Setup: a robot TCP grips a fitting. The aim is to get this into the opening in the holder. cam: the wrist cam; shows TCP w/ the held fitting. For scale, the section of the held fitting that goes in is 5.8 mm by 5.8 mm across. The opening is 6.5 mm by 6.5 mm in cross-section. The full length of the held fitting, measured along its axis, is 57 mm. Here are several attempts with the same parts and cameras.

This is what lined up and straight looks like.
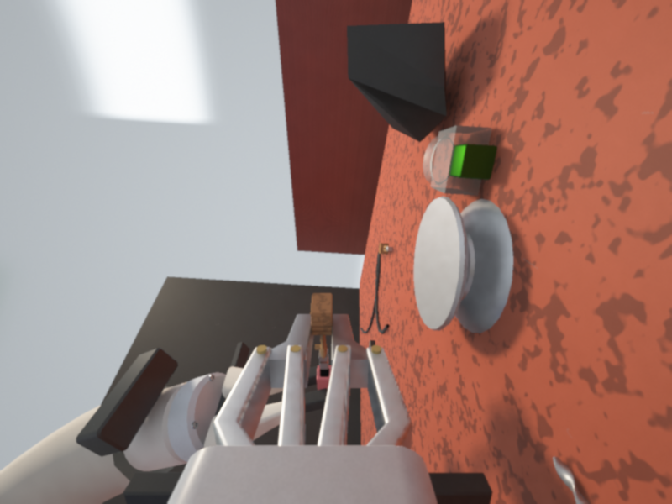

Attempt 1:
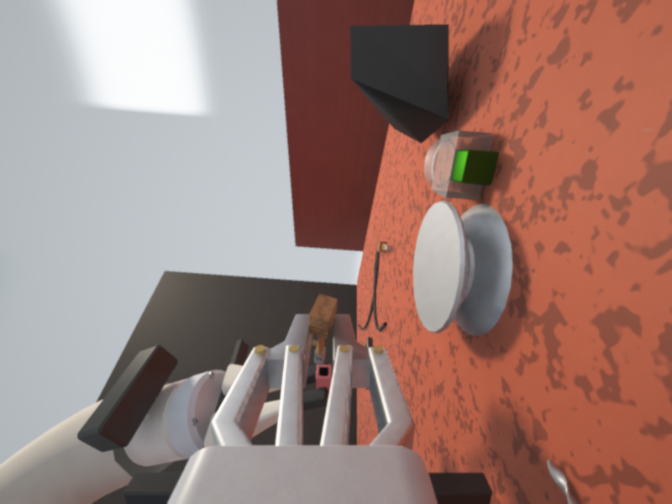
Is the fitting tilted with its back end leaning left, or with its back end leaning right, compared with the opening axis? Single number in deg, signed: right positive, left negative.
3

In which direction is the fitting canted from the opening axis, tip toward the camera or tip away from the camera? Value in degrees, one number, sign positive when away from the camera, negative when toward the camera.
5

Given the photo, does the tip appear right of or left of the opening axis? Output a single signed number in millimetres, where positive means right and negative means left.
-2.7

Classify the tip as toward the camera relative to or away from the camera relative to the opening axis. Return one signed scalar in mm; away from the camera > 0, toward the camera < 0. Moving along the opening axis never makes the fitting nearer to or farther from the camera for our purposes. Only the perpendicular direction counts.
2.0

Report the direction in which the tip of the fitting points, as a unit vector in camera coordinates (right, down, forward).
[-0.08, 0.74, 0.67]

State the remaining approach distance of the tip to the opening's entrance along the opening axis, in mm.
10.2 mm
